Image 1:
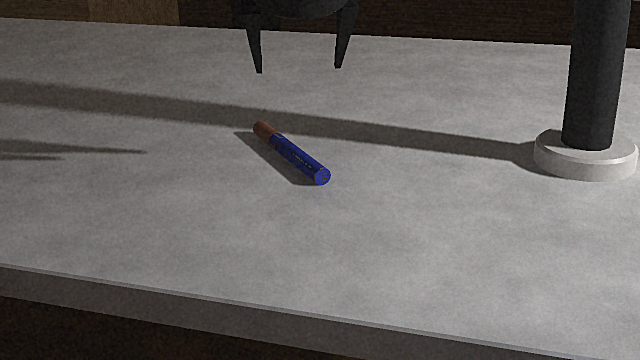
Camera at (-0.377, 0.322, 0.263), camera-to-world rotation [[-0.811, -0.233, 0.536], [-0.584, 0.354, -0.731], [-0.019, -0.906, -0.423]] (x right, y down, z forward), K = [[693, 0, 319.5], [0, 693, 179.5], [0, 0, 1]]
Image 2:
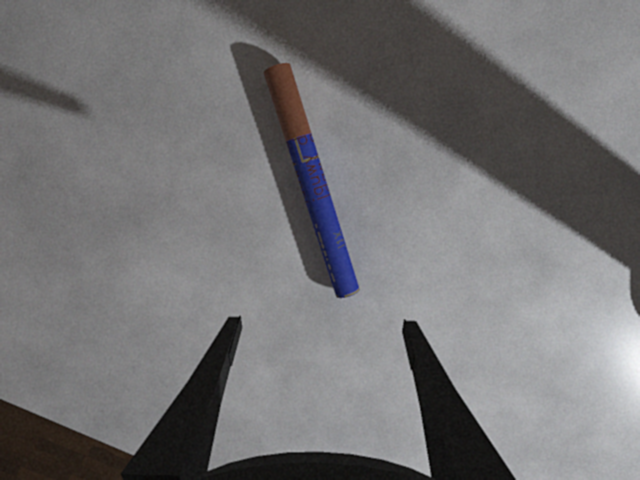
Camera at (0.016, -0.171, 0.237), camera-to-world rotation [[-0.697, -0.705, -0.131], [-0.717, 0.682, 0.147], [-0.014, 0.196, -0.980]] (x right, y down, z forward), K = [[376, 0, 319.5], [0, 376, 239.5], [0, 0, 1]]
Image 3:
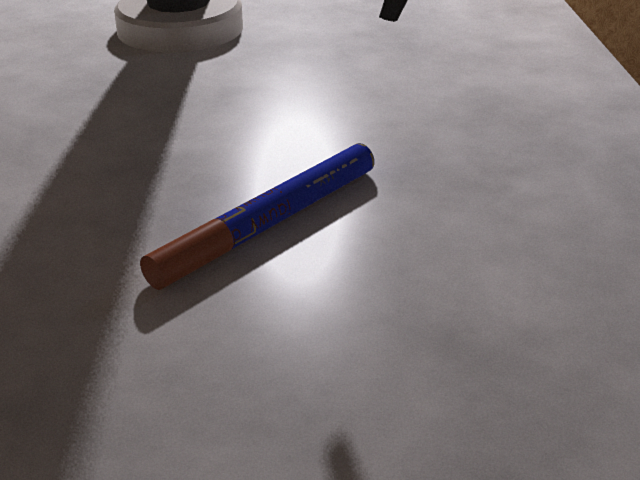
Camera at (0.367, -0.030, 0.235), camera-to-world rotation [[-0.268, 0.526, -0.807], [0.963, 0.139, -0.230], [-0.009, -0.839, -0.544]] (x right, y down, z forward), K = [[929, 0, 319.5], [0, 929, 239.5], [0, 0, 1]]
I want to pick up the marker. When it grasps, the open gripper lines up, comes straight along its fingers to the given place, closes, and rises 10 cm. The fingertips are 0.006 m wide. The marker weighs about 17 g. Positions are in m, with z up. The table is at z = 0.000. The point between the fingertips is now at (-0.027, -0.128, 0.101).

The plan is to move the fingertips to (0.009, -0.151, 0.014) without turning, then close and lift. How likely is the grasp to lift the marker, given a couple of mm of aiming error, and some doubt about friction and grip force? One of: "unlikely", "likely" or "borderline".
borderline

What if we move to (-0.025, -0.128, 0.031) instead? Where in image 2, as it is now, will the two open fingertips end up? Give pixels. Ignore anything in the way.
(266, 269) and (376, 272)

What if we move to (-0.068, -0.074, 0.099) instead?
(225, 467) and (370, 470)

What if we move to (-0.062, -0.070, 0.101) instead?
(207, 468) and (354, 472)

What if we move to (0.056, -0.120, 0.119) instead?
(22, 184) and (218, 188)
